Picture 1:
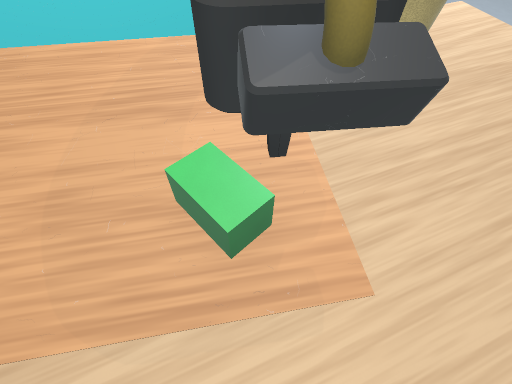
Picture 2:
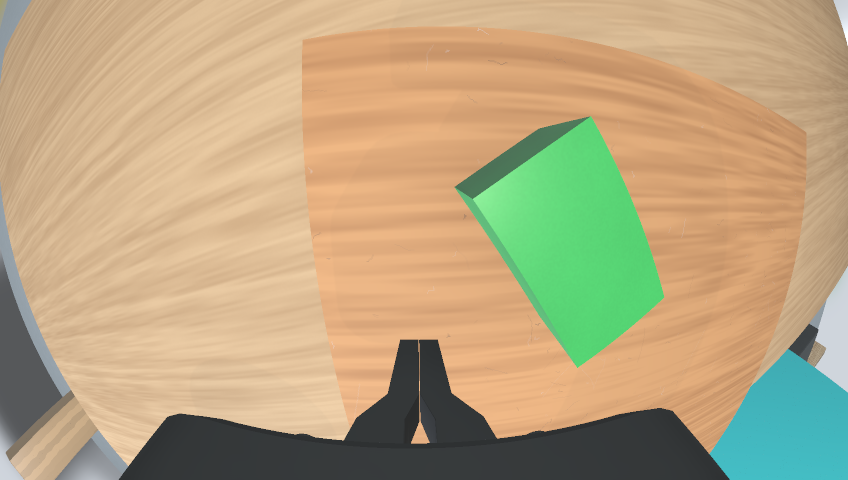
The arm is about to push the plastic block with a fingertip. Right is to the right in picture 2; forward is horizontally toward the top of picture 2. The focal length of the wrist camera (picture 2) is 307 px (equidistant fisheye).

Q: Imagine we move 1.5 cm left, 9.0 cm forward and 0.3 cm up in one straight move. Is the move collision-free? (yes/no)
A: yes

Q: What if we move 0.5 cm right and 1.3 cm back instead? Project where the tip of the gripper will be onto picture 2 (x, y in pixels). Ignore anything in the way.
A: [433, 381]

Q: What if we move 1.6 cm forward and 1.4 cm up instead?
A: [418, 333]

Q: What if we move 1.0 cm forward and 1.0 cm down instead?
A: [418, 312]
